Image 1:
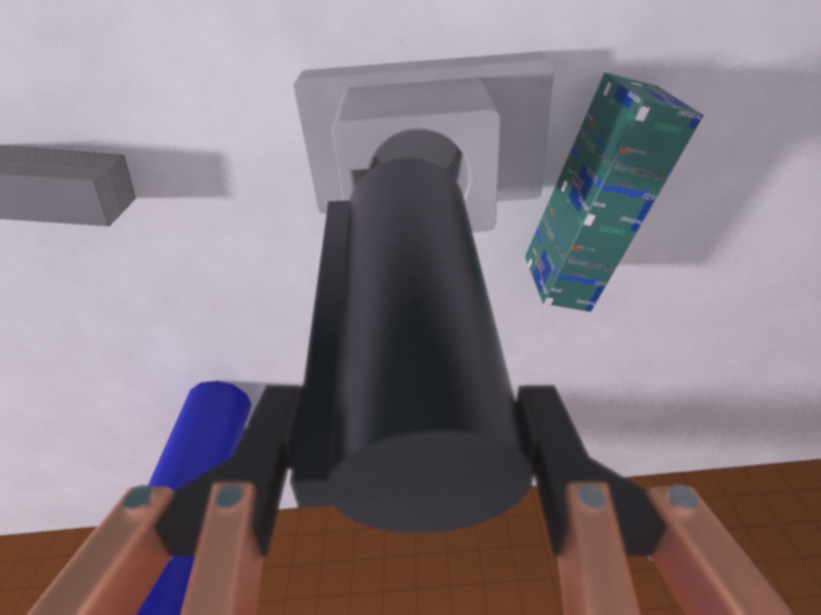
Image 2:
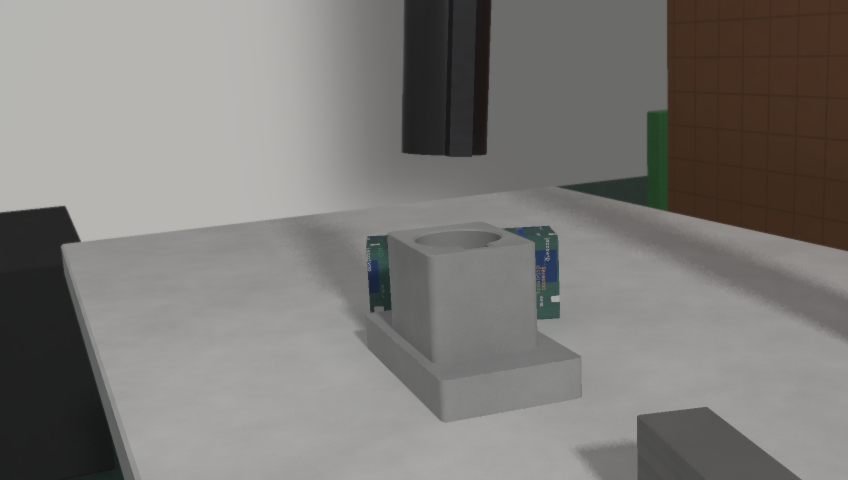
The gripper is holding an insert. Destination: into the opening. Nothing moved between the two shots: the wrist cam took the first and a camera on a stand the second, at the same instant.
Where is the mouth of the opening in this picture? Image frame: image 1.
(419,180)
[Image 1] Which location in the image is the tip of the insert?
(406,212)
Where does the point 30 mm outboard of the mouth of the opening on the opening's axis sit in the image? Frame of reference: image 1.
(421,213)
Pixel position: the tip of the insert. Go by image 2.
(443,153)
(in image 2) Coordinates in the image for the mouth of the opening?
(457,237)
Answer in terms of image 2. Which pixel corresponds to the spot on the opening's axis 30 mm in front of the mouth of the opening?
(455,175)
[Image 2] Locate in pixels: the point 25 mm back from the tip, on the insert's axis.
(445,98)
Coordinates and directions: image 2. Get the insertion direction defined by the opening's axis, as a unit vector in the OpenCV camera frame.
[0.05, 0.98, 0.20]
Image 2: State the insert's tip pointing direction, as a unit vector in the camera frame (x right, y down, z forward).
[-0.02, 0.99, 0.15]
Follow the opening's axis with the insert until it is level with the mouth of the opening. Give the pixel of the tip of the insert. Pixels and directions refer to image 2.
(448,240)
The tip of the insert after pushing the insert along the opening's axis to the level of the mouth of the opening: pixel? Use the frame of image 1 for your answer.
(405,165)
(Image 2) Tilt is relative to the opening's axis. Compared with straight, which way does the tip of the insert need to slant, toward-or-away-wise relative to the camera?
Away from the camera
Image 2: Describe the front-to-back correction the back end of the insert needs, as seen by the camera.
Leaning toward the camera
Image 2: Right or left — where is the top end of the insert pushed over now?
It is pushed over to the right.
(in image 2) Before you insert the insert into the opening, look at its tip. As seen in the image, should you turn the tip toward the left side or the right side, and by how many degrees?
The right side, 4 degrees
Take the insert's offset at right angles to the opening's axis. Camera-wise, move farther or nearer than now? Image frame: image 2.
Farther
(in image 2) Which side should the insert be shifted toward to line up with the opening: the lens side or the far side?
the far side
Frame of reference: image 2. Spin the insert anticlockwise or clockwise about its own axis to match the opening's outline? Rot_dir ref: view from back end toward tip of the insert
Anticlockwise
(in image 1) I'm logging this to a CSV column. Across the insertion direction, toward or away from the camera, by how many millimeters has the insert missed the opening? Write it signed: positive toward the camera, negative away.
7
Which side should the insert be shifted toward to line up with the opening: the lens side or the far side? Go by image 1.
the far side
